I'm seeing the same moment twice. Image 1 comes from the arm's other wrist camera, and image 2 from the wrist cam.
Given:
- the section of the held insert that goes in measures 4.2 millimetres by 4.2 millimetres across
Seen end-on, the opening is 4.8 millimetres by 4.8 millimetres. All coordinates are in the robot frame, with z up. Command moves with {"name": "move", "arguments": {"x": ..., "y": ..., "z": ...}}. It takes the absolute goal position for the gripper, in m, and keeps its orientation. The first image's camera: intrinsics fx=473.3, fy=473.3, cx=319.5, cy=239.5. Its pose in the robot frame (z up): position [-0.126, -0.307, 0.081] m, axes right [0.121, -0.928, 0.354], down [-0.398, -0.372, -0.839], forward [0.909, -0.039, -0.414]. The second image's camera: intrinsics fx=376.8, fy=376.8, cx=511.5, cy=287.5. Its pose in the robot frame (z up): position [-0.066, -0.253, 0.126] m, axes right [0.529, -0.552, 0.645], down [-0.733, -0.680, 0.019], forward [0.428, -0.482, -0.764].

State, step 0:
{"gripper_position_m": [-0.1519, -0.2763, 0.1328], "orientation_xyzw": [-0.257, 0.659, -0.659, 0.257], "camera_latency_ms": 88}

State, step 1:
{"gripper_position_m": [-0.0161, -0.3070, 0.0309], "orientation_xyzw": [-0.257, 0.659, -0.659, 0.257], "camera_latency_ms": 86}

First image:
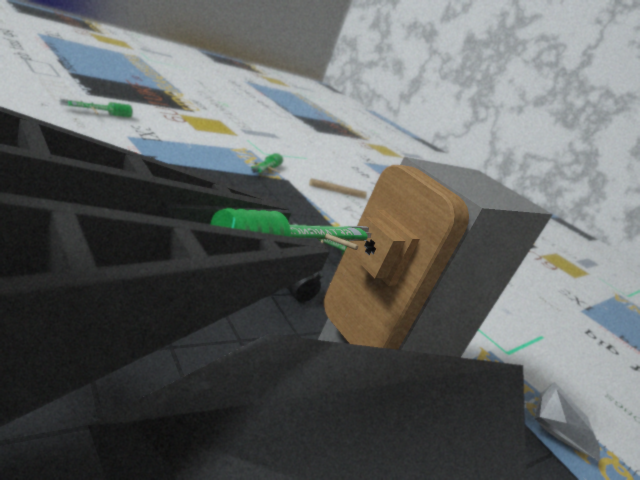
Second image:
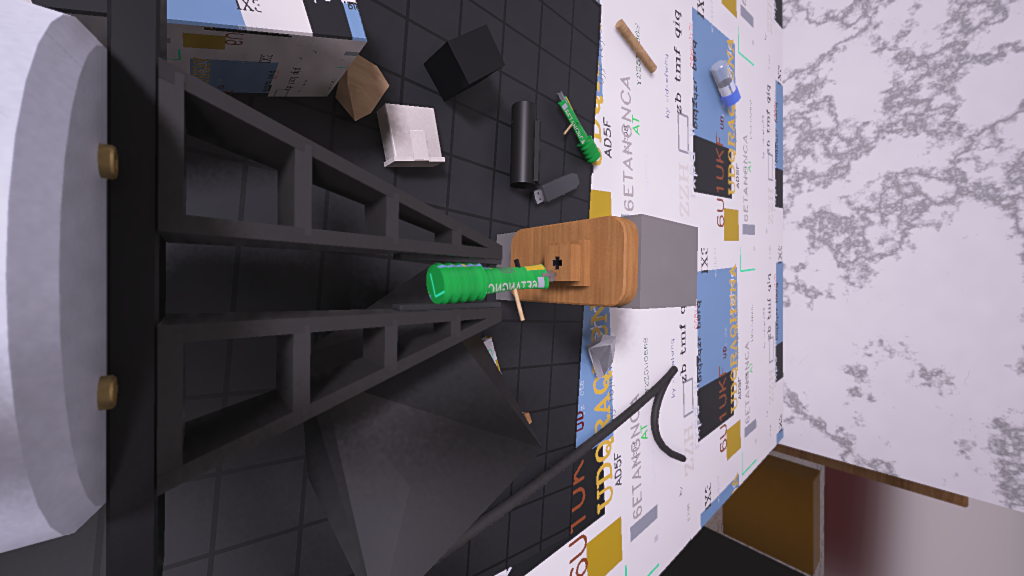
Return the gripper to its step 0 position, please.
{"name": "move", "arguments": {"x": -0.1519, "y": -0.2763, "z": 0.1328}}

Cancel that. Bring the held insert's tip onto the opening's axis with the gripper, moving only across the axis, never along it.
{"name": "move", "arguments": {"x": -0.0120, "y": -0.3032, "z": 0.0222}}
